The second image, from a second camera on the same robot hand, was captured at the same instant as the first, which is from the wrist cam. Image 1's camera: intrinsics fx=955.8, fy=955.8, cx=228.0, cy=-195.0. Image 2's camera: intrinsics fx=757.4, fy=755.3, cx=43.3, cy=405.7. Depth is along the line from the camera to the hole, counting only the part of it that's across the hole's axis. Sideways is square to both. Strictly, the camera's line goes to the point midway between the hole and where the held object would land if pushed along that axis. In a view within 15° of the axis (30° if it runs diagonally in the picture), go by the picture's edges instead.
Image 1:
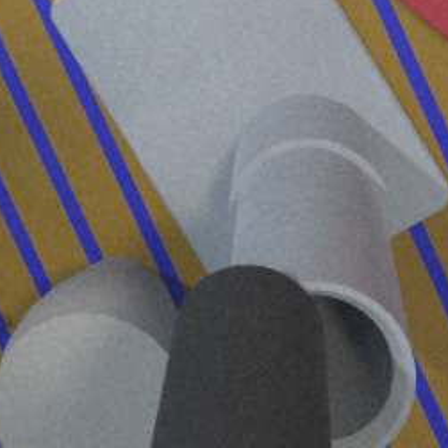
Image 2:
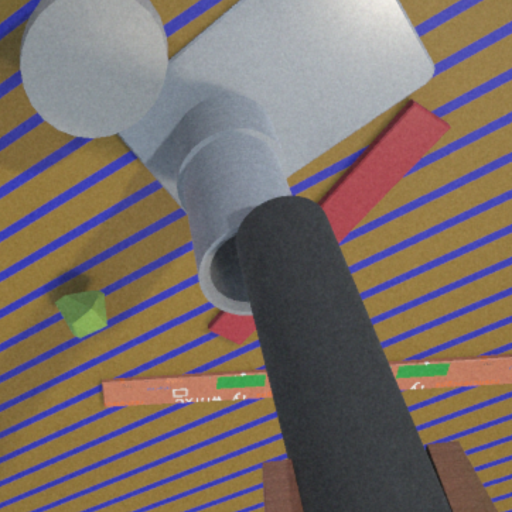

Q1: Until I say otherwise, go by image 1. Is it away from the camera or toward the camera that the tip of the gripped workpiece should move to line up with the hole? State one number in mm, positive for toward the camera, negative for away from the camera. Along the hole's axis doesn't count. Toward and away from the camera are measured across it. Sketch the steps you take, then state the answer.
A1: Image 1: tip at (249, 338), hole at (317, 376)
Image 2: tip at (281, 236), hole at (255, 270)
Let g be the gap along the axis, d the offset away from image 1's camera, and s the offset to the right in image 1
s ≈ -11.0 mm
In image 1 it looks -5.4 mm out along the axis: 0.56 g + 0.83 d + 0.04 s = -5.4
In image 2 it looks -6.9 mm out along the axis: 0.59 g - 0.17 d + 0.79 s = -6.9
Solving: g = 1.1 mm, d = -6.7 mm
Answer: -6.7
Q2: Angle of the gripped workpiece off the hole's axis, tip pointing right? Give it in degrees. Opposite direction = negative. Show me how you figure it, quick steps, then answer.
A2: Tip at (249, 338)
20 mm back along its center line: (243, 425)
If it were straight, that would be at (243, 425)
The difference has a component of 0.0 px right
At about 7.16 px/mm, that's 0.0 / 7.16 = 0.0 mm
Its rear end leans asin(0.0 / 20) = 0° that way
Answer: 0
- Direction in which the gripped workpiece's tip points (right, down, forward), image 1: [0.06, -0.06, 1.00]
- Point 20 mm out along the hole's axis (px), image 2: (267, 314)
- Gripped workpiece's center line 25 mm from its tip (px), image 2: (300, 291)
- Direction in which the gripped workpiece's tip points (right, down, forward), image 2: [0.05, -0.70, 0.71]
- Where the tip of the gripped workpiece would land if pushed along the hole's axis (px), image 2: (281, 234)
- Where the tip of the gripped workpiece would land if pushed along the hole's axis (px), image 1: (249, 334)
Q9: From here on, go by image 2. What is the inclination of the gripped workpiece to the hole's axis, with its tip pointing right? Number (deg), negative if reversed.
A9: 0
